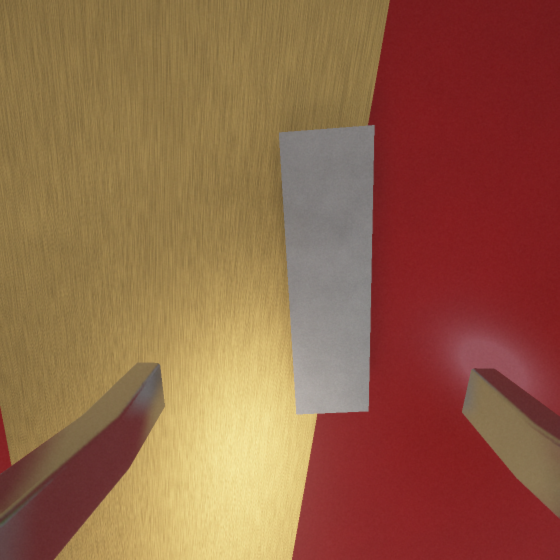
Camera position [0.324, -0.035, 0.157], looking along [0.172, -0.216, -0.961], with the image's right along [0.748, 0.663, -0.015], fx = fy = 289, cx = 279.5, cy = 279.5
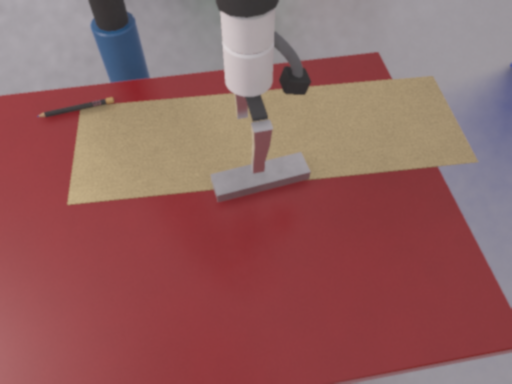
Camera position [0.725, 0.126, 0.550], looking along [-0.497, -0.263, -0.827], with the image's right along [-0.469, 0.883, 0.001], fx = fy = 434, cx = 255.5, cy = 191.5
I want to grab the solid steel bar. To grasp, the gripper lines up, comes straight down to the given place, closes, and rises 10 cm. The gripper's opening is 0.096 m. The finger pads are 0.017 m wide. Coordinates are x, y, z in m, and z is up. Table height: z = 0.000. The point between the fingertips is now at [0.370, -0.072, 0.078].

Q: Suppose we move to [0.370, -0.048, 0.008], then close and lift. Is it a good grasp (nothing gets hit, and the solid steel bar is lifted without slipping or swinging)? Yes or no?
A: Yes

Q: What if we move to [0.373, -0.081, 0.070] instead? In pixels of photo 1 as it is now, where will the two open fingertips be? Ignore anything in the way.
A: [166, 393] and [440, 398]
